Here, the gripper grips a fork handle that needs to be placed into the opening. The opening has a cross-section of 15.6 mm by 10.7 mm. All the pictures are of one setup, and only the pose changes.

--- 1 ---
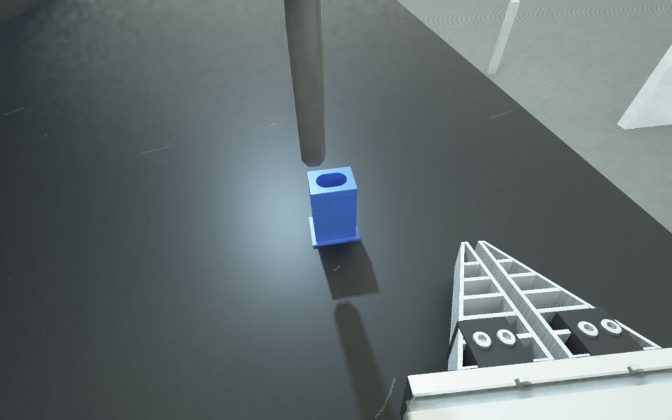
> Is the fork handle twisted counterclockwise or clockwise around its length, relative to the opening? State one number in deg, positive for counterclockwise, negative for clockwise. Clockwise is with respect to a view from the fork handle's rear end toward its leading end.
0.7

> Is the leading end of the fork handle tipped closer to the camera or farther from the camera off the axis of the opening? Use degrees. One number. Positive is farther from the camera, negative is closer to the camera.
10.1
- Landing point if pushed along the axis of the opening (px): (315, 182)

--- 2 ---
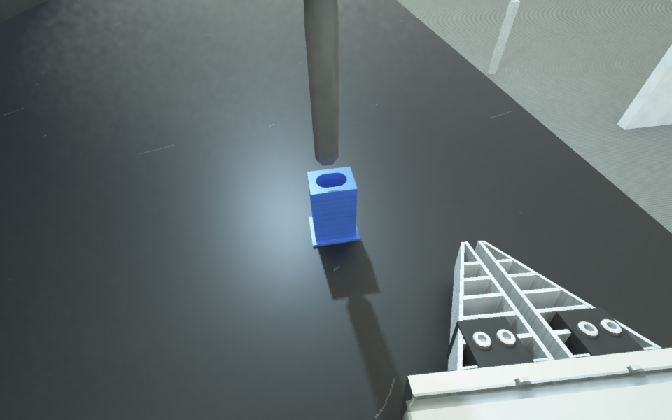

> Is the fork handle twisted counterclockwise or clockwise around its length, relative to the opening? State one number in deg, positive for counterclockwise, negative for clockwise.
0.0

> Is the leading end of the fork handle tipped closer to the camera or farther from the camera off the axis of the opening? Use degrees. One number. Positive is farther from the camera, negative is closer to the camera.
8.2
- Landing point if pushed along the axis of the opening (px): (328, 179)

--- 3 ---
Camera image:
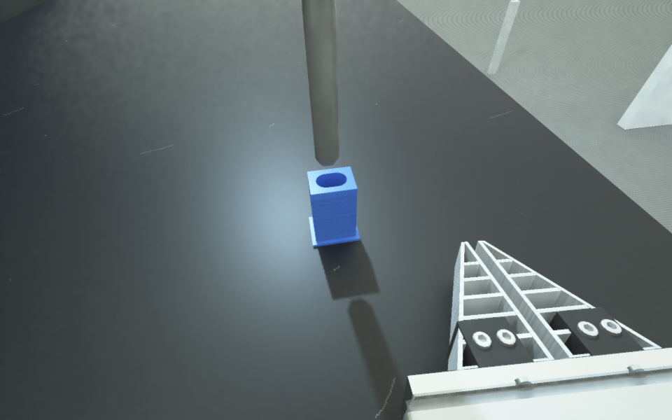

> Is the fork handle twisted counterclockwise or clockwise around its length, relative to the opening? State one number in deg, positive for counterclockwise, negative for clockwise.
0.0

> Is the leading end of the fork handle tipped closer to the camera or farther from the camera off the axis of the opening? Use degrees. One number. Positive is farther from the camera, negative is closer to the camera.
0.0
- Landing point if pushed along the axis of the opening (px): (328, 181)

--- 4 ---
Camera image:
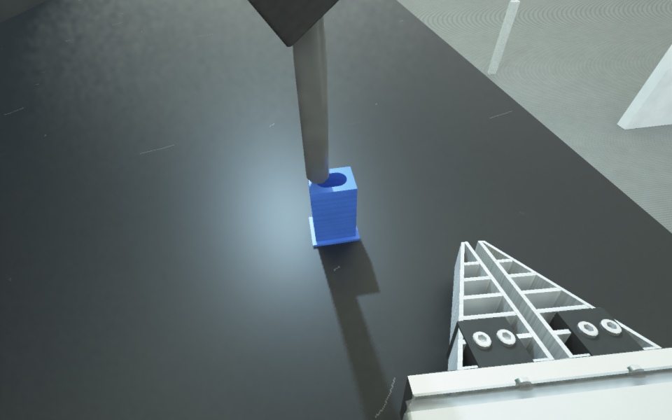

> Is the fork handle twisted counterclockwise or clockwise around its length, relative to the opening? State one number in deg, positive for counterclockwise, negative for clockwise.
-5.0

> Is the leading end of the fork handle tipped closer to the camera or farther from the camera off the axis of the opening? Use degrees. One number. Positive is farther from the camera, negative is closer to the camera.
9.1
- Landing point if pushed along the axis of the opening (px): (318, 181)

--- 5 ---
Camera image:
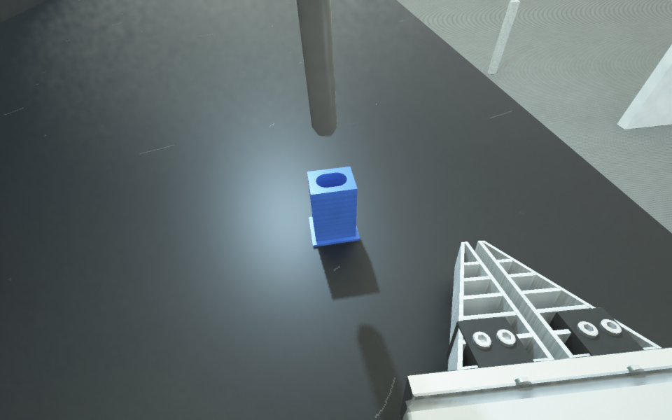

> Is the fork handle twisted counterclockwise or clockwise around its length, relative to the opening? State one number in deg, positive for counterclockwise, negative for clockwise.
-23.4

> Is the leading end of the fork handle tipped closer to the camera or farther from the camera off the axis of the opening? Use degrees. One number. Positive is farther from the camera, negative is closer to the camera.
1.7
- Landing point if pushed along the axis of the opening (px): (327, 179)

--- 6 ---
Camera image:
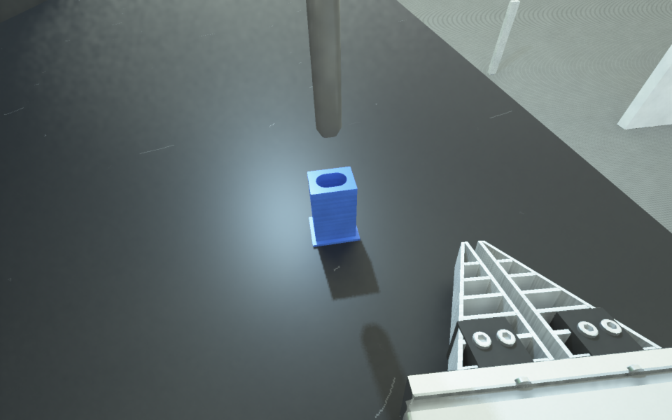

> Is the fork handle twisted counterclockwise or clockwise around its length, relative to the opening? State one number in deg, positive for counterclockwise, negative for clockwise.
0.0

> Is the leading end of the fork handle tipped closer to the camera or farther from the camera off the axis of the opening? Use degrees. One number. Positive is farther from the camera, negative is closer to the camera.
0.0
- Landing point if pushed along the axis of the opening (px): (331, 179)

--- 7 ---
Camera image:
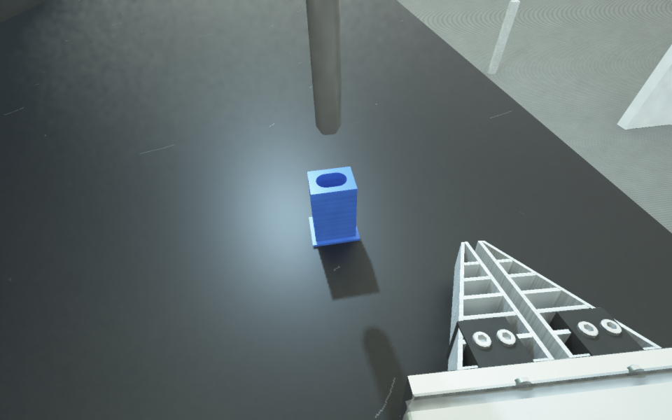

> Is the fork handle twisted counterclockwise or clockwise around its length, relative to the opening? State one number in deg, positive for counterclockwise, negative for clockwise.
-1.6

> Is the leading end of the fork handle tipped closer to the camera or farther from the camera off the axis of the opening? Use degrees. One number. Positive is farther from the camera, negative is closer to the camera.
0.0
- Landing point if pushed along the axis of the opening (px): (331, 179)

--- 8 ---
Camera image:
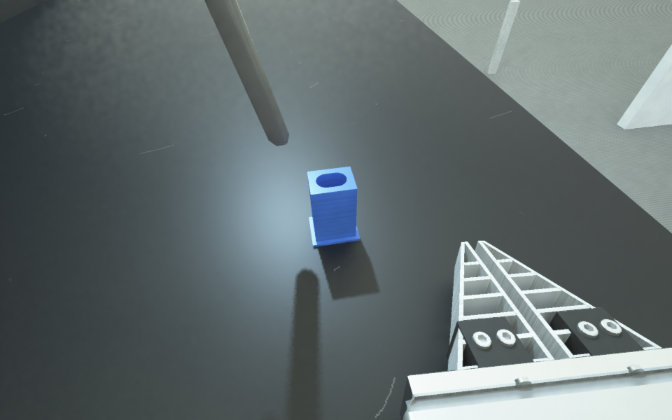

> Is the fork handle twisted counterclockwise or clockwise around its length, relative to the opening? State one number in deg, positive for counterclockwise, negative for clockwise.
-14.5
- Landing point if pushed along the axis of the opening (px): (284, 162)
